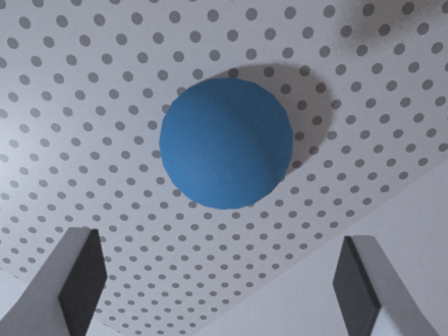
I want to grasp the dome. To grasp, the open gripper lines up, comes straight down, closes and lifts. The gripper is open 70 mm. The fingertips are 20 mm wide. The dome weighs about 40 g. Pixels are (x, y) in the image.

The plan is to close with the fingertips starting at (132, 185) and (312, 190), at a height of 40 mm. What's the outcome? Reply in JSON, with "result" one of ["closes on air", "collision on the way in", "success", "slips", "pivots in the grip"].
{"result": "closes on air"}
